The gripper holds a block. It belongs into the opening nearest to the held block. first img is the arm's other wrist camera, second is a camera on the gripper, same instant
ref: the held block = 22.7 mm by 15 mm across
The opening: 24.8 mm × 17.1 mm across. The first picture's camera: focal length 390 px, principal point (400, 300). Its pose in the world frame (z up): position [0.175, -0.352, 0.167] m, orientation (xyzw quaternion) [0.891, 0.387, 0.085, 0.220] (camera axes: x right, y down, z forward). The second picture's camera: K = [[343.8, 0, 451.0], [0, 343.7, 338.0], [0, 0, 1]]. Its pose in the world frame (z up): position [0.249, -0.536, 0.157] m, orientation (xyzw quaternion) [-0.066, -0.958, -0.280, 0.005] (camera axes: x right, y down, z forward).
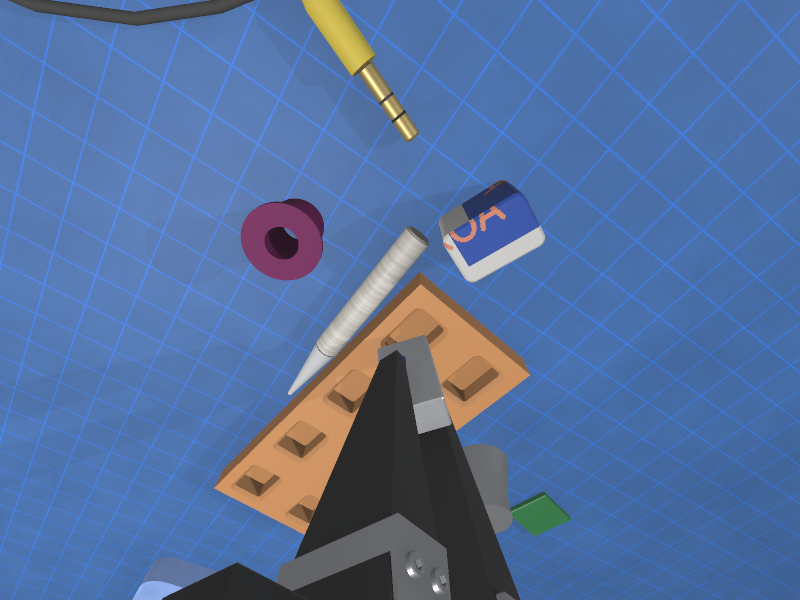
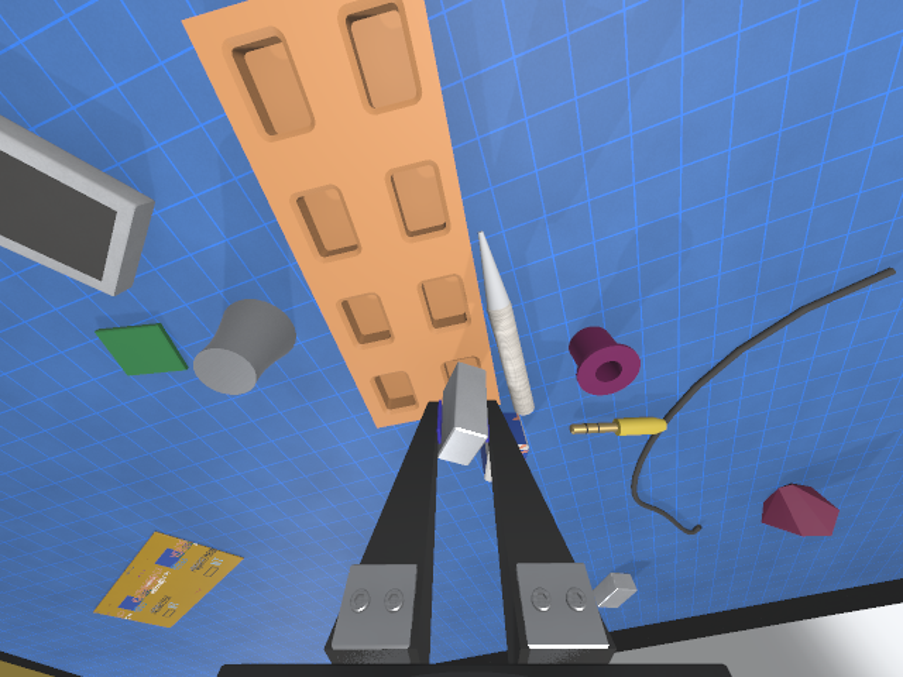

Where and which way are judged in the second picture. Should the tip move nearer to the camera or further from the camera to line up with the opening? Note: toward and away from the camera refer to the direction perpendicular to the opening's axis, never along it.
further

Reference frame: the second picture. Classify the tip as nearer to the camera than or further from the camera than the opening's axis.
nearer

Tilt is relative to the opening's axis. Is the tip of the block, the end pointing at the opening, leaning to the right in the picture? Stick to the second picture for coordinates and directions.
Yes

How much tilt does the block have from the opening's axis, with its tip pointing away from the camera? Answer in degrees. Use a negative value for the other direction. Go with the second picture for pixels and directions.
-4

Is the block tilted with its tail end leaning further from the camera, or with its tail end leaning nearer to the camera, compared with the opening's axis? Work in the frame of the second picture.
further

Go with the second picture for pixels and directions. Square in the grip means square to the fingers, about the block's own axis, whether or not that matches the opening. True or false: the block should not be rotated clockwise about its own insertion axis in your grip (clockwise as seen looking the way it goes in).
True

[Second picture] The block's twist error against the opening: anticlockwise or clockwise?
The twist error is clockwise.

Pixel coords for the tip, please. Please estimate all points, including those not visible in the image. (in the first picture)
(405, 353)

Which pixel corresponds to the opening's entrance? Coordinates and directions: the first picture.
(413, 338)

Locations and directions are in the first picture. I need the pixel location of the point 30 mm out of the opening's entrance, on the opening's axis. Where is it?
(414, 379)

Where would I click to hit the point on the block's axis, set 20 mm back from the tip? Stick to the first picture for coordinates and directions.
(411, 382)

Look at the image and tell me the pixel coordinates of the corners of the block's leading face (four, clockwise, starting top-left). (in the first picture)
(378, 348), (424, 335), (431, 357), (387, 370)

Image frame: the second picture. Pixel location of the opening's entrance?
(464, 380)

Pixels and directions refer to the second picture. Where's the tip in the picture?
(463, 380)

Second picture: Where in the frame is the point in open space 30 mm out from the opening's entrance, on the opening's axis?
(469, 421)

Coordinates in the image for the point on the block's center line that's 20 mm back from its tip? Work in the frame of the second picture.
(462, 410)

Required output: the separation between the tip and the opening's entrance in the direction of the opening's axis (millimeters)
6.7

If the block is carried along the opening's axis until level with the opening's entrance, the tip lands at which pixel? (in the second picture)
(463, 372)

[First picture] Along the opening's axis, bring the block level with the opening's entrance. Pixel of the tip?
(405, 345)

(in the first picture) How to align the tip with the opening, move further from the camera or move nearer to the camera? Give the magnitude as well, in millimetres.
3.7 mm nearer

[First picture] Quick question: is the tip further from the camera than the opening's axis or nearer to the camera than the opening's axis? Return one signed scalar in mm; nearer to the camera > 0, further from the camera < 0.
-3.7

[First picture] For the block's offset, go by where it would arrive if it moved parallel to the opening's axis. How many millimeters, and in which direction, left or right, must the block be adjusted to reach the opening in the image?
4.0 mm, right

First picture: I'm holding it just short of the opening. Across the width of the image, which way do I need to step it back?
To the right.
